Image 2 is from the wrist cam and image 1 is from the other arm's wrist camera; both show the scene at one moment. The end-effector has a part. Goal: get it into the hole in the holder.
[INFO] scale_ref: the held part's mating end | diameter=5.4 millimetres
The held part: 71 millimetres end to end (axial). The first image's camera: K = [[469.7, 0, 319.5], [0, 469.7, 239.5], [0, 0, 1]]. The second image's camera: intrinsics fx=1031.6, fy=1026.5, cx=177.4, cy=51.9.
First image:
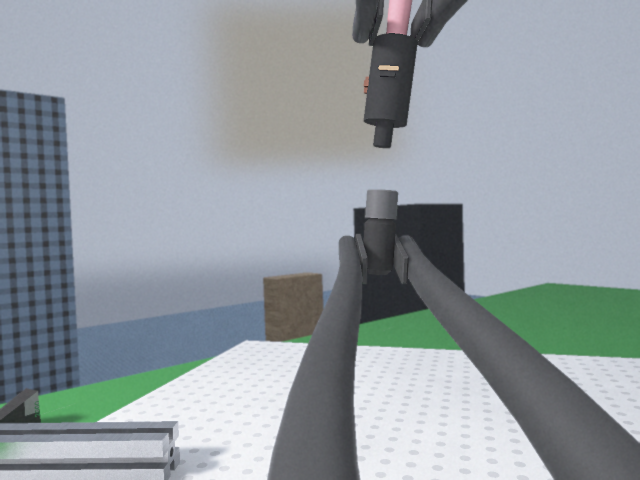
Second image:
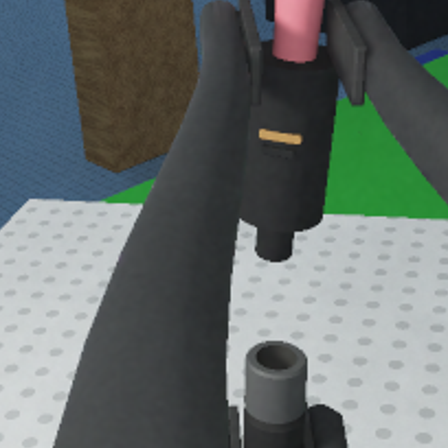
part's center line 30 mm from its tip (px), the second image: (293, 60)
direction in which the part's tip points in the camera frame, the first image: [-0.12, 0.99, 0.06]
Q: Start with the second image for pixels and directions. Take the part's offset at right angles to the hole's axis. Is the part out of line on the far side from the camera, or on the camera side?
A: On the far side from the camera, 6.6 mm.
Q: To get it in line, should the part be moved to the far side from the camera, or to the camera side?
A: To the camera side, 6.6 mm.
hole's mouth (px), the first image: (382, 190)
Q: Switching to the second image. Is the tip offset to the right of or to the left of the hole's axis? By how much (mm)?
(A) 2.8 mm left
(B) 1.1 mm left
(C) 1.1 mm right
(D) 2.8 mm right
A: B
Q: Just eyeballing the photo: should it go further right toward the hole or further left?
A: It should go further right.
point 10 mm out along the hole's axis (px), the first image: (385, 155)
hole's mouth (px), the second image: (276, 357)
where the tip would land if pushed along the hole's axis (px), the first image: (378, 191)
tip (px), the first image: (381, 146)
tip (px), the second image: (273, 253)
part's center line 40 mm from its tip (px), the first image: (399, 10)
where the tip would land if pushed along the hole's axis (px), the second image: (270, 330)
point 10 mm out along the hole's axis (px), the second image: (279, 297)
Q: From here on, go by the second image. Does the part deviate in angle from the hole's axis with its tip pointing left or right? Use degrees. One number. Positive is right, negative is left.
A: -3
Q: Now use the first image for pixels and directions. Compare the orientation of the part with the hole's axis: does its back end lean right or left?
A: right
